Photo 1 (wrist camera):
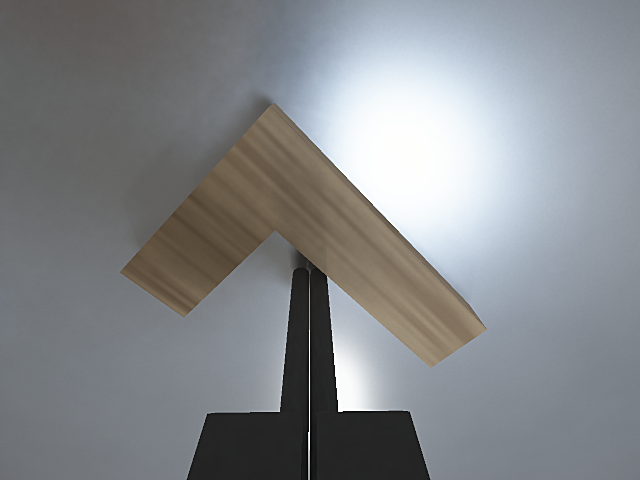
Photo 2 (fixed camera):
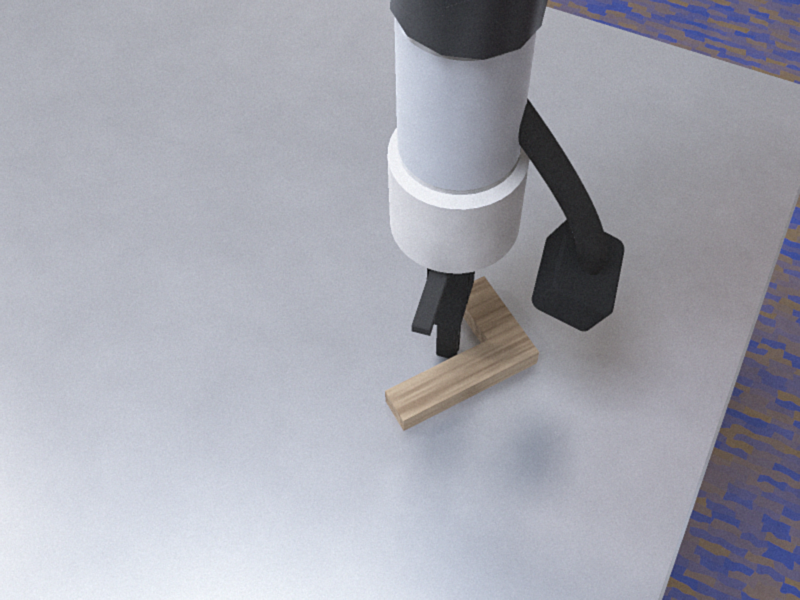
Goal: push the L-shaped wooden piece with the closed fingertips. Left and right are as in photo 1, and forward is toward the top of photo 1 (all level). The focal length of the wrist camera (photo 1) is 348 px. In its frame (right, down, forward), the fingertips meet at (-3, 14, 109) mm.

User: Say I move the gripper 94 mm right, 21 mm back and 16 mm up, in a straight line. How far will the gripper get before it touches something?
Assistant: About 4 mm
